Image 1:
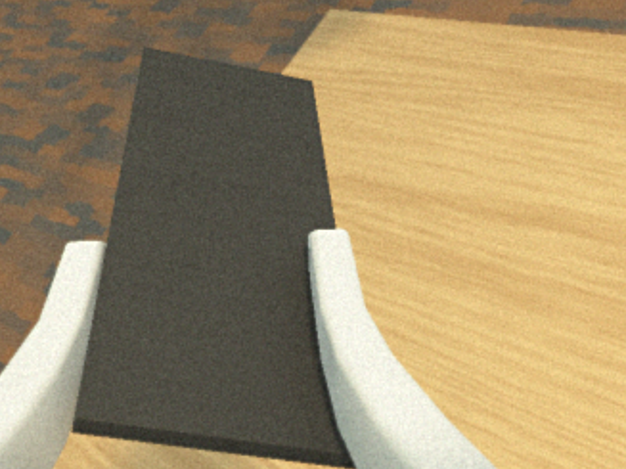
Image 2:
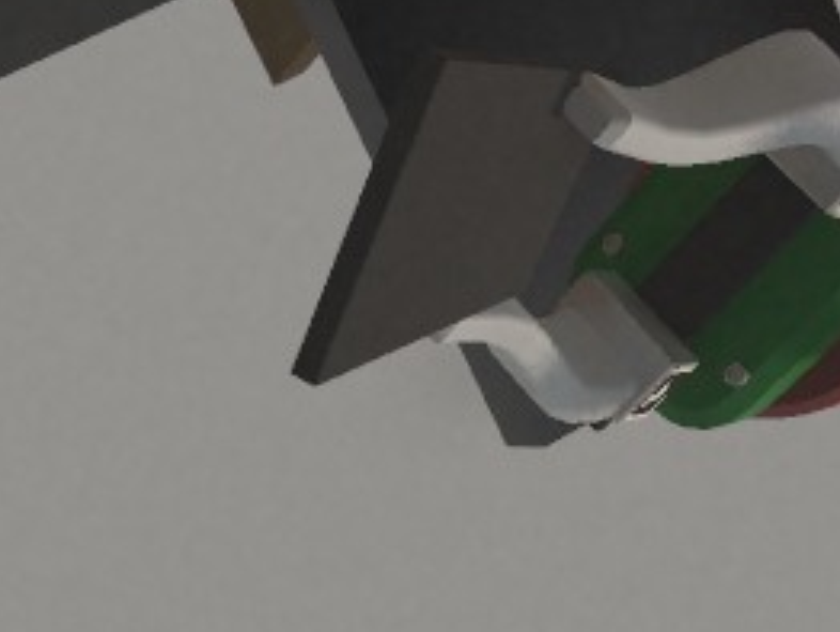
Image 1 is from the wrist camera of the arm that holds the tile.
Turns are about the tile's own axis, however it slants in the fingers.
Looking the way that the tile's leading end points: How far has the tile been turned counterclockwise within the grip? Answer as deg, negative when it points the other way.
-17
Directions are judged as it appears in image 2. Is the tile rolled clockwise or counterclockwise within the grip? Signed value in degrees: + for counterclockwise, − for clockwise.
17
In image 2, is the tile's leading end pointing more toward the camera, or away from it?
toward
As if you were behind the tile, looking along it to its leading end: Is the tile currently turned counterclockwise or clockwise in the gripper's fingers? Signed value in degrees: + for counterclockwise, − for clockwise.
-17
